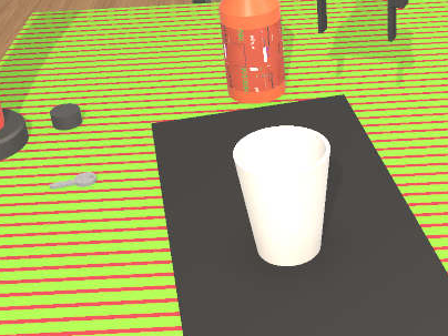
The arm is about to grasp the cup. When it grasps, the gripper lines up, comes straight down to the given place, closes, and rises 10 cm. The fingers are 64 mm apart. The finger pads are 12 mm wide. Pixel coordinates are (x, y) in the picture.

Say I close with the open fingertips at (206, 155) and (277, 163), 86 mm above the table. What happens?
It's held firmly, and lifts cleanly.
